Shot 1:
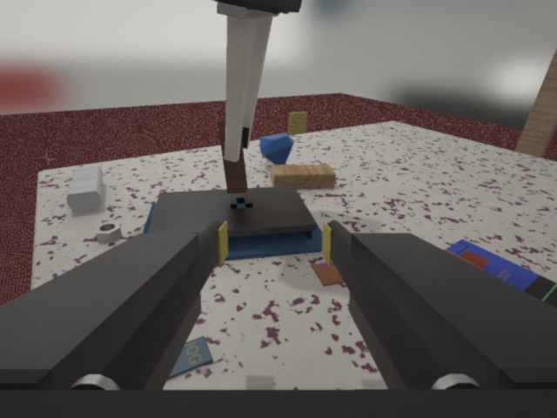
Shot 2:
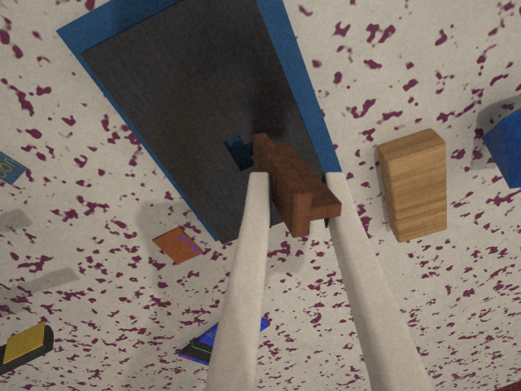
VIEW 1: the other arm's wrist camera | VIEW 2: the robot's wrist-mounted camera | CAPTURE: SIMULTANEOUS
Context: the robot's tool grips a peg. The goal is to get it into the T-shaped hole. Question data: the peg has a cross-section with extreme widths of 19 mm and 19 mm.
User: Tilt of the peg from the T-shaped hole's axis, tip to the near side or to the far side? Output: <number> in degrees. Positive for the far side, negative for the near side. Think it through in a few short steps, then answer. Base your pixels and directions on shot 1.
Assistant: If it were straight, the peg would be seen about 65° from end-on
It's seen about 77° from end-on
Its back end leans 77 - 65 = 12° to the far side, so its tip points to the near side
So: -12
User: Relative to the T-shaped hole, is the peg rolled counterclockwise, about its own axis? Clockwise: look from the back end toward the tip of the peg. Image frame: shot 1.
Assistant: No
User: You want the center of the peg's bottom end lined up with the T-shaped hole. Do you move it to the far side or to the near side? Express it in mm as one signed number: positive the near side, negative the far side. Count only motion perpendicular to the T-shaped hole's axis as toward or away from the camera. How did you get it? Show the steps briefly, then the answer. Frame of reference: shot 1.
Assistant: Shot 1: tip at (239, 190), T-shaped hole at (241, 202)
Shot 2: tip at (270, 148), T-shaped hole at (249, 150)
Let g be the gap along the axis, d the offset away from shot 1's camera, and s the offset to the right in shot 1
s ≈ -1.2 mm
In shot 1 it looks 11.7 mm out along the axis: 0.89 g + 0.46 d = 11.7
In shot 2 it looks 11.0 mm across the axis (right is positive): 0.97 d + 0.24 s = 11.0
Solving: g = 7.1 mm, d = 11.6 mm
So: 11.6
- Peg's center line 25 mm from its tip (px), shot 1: (236, 165)
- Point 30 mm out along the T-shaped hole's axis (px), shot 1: (240, 173)
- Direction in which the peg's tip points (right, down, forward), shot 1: [0.09, 0.95, 0.29]
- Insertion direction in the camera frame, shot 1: [-0.03, 0.88, 0.47]
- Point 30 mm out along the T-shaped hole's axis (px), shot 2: (253, 182)
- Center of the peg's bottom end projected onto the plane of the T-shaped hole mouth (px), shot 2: (268, 141)
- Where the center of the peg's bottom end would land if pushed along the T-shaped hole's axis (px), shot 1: (240, 197)
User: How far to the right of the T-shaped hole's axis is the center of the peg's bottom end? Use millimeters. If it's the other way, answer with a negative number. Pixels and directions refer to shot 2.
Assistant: 11.2
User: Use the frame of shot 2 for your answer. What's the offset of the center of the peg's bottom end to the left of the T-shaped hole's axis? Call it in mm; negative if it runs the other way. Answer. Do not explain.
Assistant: -11.2
